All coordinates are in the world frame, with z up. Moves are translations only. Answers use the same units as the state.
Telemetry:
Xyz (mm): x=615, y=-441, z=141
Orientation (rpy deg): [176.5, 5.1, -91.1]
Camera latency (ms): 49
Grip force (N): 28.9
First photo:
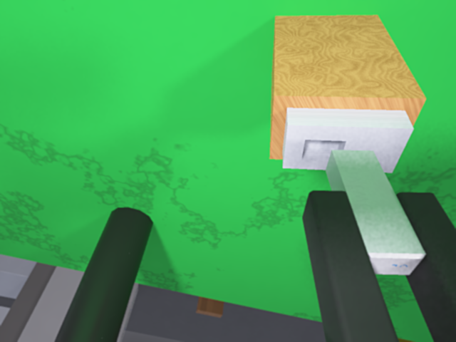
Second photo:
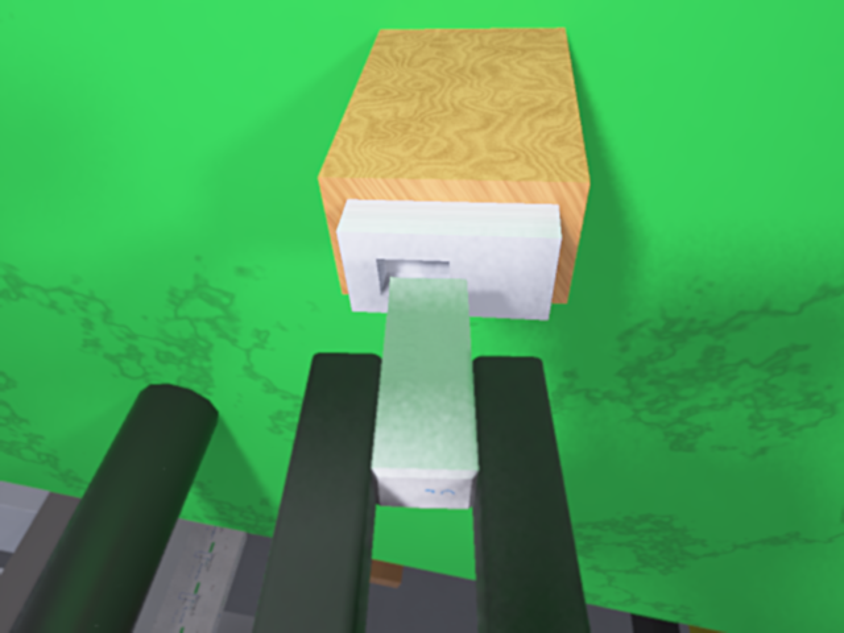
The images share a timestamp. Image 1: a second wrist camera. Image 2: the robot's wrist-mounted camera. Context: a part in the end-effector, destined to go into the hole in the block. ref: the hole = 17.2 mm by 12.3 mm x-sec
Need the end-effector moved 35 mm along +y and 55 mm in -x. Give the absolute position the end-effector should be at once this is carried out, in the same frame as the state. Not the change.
x=560, y=-406, z=141

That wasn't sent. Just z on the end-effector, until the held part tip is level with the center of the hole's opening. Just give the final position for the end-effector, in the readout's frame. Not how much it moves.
x=615, y=-441, z=125
